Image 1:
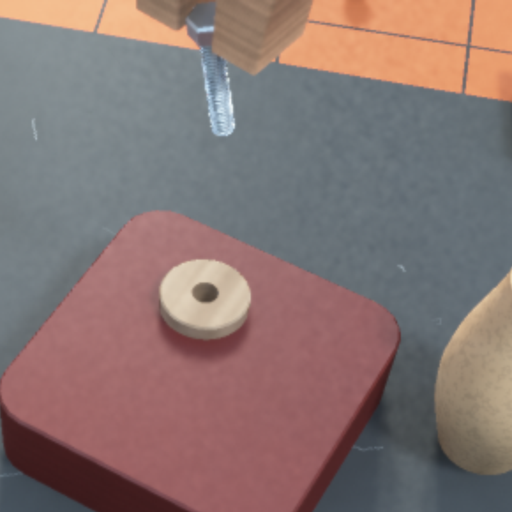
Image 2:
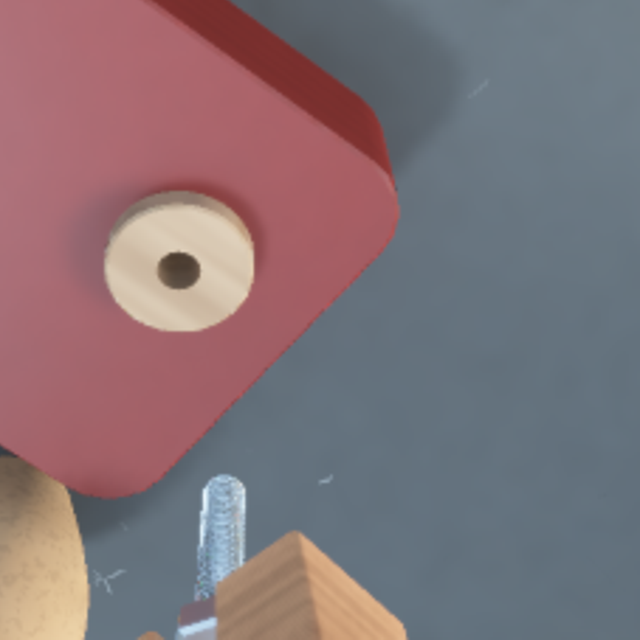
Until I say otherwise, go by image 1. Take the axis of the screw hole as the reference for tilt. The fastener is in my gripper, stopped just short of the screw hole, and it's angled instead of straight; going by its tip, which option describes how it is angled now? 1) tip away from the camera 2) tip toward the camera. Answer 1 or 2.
1
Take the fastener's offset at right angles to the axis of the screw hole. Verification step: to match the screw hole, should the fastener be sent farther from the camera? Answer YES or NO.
NO
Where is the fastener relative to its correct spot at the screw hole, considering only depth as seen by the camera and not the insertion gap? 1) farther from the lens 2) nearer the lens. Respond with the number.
1
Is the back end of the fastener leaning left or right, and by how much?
Left, 10°
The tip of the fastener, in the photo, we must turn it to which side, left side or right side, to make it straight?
left
